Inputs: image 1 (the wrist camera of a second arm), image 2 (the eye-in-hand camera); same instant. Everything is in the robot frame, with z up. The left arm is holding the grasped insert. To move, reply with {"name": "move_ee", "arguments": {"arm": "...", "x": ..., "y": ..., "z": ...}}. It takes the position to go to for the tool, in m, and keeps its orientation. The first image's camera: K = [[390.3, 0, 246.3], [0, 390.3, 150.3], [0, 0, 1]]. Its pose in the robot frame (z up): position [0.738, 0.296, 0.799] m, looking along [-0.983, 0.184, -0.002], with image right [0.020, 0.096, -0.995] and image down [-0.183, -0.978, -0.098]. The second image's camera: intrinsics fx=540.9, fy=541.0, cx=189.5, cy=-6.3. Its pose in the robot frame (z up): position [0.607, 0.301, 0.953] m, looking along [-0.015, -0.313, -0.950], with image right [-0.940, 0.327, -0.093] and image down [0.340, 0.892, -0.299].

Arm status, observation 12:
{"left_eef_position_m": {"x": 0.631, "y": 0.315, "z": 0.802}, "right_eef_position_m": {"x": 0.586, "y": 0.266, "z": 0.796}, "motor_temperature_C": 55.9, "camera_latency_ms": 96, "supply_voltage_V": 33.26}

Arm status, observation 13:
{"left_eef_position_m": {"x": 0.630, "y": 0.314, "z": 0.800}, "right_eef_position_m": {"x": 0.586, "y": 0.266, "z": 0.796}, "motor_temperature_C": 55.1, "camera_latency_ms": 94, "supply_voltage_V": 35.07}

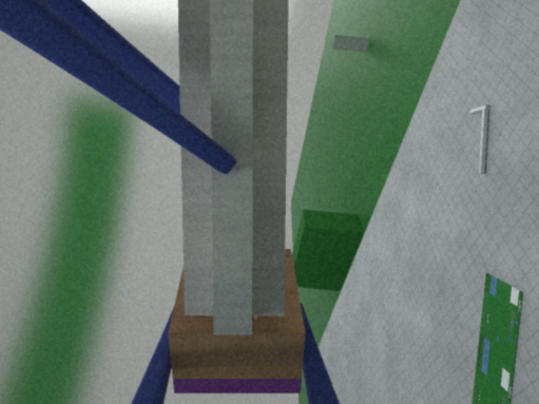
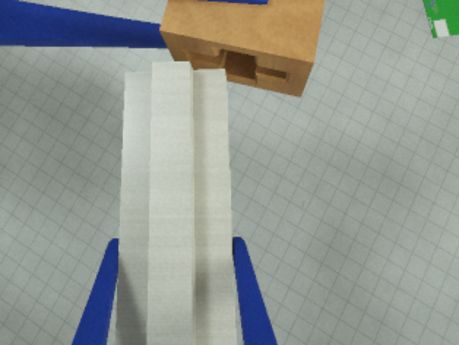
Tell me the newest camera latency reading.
94 ms
